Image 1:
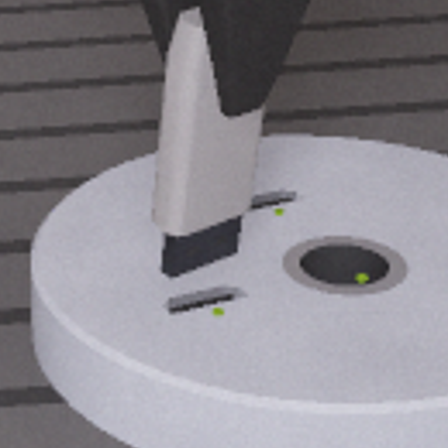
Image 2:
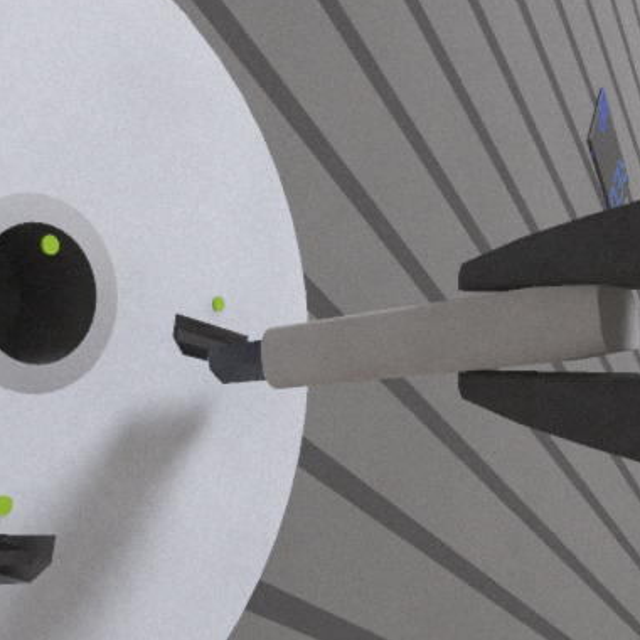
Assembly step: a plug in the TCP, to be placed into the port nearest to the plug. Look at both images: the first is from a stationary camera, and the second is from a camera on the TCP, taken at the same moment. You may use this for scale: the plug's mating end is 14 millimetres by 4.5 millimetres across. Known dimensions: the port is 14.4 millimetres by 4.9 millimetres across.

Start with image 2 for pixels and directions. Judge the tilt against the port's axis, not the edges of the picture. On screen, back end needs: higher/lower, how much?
Lower, 7°

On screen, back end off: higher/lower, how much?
Higher, 7°

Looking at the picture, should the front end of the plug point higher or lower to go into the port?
higher

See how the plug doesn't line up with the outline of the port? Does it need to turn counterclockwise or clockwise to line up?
clockwise

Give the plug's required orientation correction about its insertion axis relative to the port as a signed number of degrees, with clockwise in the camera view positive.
12°

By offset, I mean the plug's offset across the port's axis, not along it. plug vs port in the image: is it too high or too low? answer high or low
low
